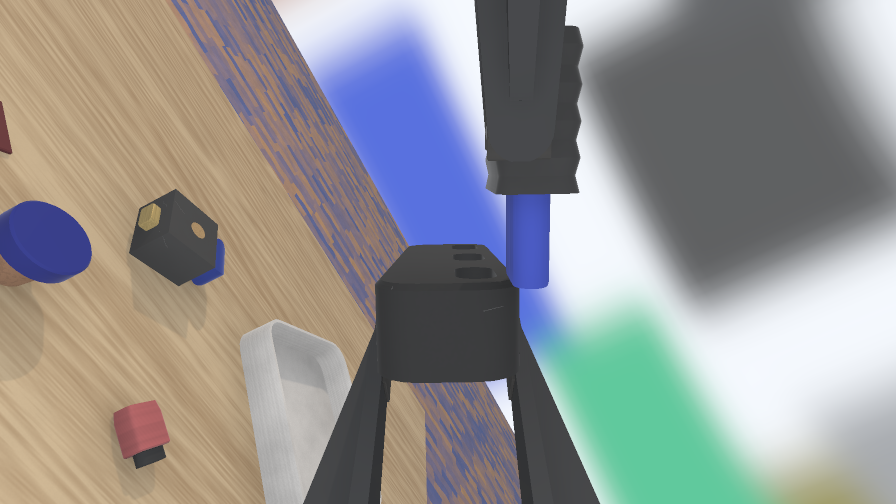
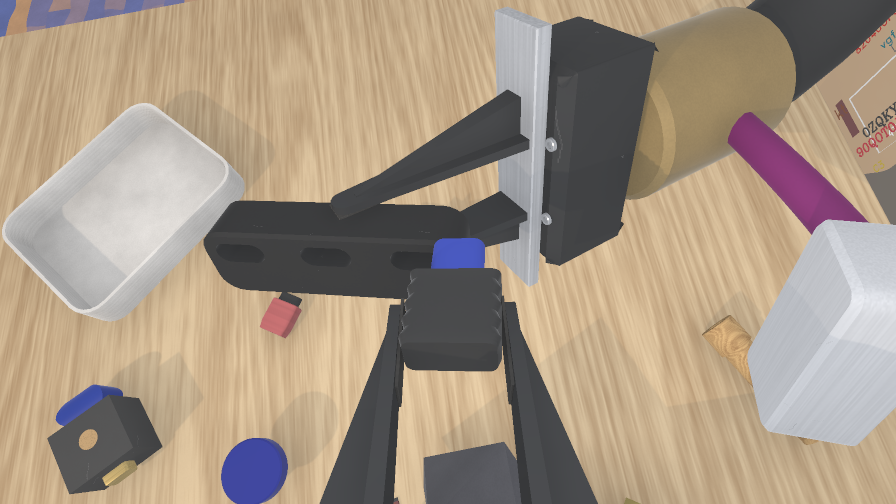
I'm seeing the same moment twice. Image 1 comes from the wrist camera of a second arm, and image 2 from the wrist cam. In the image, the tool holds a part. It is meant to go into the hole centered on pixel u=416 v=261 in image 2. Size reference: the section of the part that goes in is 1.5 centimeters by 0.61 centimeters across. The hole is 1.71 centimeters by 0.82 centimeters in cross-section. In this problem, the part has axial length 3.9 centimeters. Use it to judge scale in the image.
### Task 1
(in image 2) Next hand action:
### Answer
Tilt the part's back end 4 degrees left, pivoting on its tip. Move the part 11.4 mm left and 11.7 mm farther from the camera. Then push it straight in.

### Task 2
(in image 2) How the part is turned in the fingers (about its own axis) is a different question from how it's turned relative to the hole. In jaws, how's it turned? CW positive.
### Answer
-4°

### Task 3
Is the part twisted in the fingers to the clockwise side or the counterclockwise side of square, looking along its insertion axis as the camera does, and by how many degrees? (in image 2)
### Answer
the counterclockwise side, 4 degrees
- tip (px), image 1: (526, 279)
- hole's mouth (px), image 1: (474, 272)
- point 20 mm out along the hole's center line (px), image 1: (473, 173)
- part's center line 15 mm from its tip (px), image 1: (526, 193)
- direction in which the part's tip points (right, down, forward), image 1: [0.02, 0.98, 0.17]
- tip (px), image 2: (459, 245)
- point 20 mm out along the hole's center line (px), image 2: (402, 311)
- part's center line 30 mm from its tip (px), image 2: (452, 327)
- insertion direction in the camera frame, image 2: [0.15, -0.69, 0.71]
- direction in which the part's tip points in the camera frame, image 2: [0.08, -0.69, 0.72]
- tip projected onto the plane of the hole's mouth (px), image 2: (459, 243)
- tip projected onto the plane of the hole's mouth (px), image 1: (526, 282)
